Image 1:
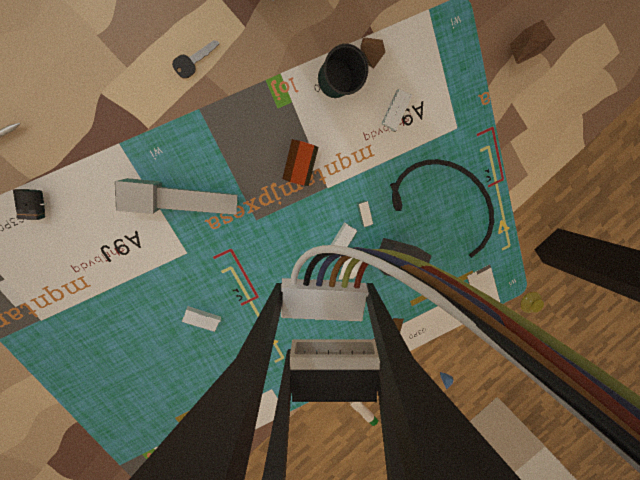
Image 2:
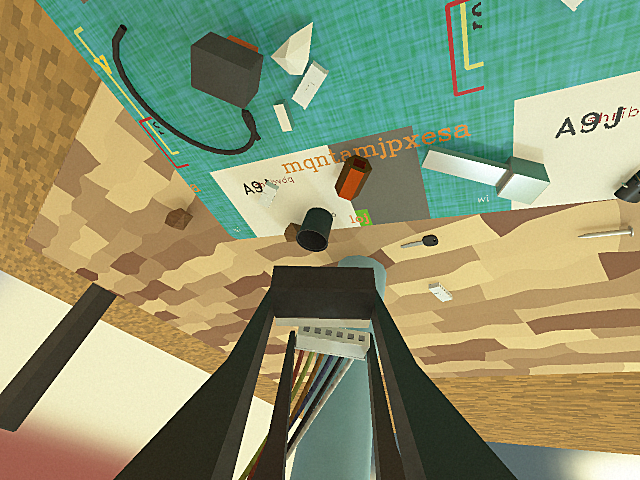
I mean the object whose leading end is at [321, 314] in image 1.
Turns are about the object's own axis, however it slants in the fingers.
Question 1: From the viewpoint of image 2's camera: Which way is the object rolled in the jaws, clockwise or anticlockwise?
clockwise
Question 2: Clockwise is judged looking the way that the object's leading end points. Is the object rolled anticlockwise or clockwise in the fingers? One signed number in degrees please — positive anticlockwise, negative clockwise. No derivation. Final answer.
+6
